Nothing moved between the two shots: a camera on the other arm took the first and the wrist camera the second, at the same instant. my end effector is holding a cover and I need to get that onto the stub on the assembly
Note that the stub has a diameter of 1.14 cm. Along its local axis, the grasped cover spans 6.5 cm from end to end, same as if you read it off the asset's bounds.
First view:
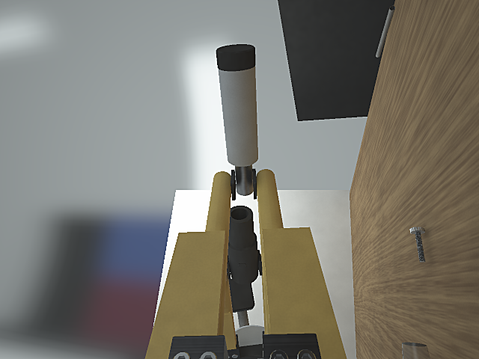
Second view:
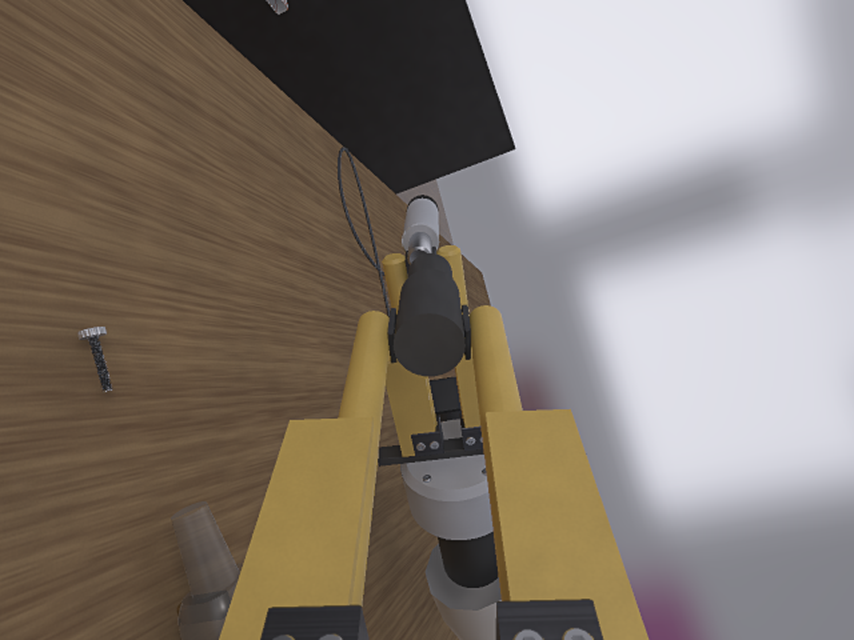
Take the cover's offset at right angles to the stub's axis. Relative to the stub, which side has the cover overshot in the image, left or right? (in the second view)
Right
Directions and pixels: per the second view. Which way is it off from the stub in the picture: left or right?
Right
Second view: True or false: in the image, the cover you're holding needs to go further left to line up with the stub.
True
